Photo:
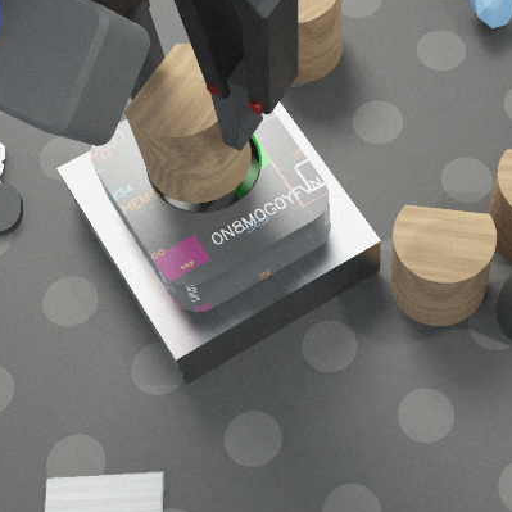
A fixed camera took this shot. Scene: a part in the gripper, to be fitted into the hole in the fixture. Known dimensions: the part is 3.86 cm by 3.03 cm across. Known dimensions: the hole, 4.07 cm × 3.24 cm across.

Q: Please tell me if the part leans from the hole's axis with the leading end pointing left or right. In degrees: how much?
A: 1.0° right
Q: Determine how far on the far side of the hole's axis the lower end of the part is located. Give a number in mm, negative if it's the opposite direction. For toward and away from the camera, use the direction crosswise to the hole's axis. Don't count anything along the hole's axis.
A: 1.4
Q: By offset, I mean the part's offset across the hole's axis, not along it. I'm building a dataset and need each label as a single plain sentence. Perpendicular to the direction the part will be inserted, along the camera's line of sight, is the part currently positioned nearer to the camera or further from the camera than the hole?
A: It is positioned further from the camera.
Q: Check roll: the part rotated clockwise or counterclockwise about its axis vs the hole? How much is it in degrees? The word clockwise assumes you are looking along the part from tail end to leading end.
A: 28.5° counterclockwise
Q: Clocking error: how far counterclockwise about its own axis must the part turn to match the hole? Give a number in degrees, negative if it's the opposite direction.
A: -28.5
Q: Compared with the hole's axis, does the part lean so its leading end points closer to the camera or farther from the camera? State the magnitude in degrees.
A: 2.9° closer
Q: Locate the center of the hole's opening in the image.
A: (204, 162)
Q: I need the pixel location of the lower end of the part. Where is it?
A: (199, 158)
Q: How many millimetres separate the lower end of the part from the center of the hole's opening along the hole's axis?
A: 1.1 mm
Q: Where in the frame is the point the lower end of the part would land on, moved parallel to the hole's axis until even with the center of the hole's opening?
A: (199, 159)
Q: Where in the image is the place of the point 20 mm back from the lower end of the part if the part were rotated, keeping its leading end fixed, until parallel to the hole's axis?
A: (191, 129)
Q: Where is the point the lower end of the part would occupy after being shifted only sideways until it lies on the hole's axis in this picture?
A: (203, 160)
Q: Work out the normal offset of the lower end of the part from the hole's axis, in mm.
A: 2.0
